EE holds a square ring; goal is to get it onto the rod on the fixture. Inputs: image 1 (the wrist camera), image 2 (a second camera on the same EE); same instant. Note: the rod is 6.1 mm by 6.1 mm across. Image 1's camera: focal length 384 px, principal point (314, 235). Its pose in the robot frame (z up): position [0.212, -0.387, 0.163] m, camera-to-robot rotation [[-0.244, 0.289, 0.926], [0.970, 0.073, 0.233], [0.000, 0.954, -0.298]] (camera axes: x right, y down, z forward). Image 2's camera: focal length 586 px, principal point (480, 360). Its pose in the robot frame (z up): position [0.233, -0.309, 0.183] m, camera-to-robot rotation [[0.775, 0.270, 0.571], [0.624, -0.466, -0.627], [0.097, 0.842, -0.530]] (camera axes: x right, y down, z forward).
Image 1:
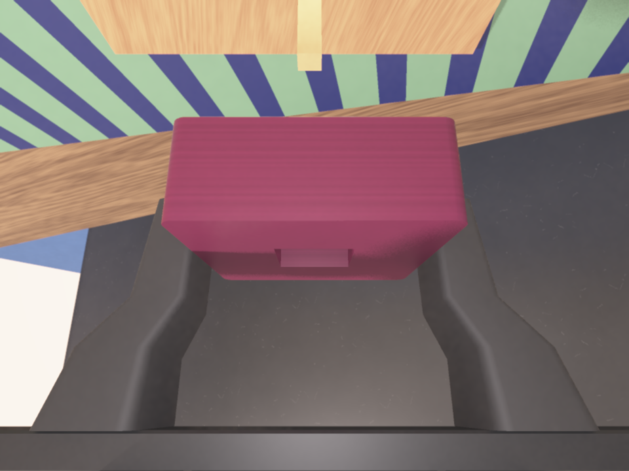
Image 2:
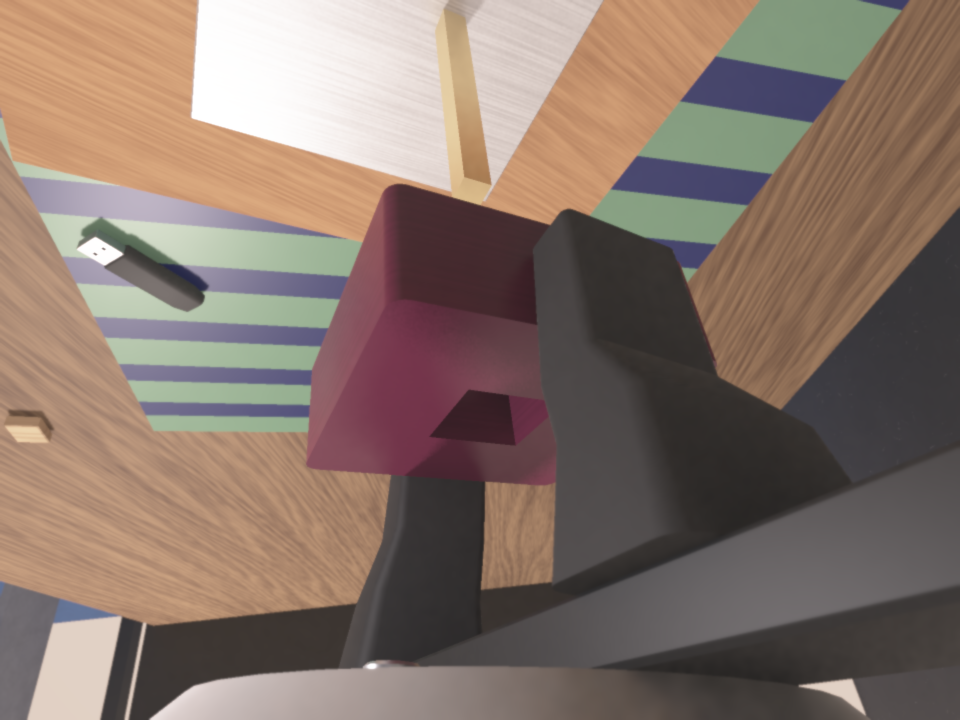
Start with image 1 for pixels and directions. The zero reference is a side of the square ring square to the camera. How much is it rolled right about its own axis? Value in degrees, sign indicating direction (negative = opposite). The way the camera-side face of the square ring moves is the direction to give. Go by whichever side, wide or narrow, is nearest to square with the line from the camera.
0.0

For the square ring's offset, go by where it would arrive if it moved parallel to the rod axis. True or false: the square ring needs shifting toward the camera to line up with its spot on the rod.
False

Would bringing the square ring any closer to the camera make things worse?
Yes

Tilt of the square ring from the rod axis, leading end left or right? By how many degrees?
0.0 degrees

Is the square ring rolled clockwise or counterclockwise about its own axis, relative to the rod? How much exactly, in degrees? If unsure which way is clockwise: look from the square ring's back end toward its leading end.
0.0 degrees

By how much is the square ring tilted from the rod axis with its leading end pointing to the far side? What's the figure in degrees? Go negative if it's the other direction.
0.0

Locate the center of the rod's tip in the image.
(309, 62)

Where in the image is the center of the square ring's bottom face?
(314, 178)

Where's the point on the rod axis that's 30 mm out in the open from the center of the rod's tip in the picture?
(309, 167)

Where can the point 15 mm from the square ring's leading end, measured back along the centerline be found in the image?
(314, 243)

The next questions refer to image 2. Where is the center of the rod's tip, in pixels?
(471, 192)

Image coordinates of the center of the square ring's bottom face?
(482, 322)

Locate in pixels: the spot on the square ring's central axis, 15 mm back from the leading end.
(492, 400)

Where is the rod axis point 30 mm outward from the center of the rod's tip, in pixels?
(487, 310)

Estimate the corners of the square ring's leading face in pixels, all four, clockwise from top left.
(387, 177), (686, 261), (535, 404), (309, 373)

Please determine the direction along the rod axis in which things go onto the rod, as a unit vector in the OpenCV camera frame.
[-0.10, -0.84, 0.53]

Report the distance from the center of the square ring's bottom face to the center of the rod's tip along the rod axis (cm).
3.38 cm

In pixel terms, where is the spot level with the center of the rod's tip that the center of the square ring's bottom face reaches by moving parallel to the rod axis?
(465, 185)

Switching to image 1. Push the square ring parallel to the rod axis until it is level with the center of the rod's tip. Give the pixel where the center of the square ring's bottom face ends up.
(314, 56)

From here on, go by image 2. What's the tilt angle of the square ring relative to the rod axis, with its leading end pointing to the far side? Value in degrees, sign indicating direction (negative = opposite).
0.0
